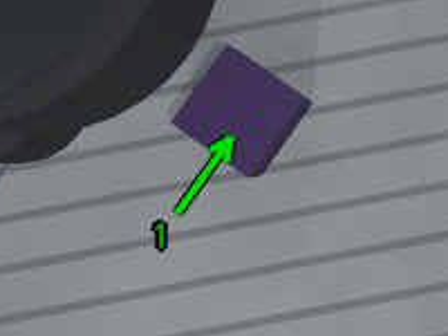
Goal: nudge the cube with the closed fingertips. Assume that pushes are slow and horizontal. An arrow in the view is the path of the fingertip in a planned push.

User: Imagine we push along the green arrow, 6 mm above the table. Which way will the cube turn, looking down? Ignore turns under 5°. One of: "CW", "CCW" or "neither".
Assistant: neither

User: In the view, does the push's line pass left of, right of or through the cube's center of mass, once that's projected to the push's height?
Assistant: Through it

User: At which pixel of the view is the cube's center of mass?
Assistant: [245, 112]

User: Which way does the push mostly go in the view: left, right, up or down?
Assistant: up

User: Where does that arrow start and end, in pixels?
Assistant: From [178, 211] to [230, 139]
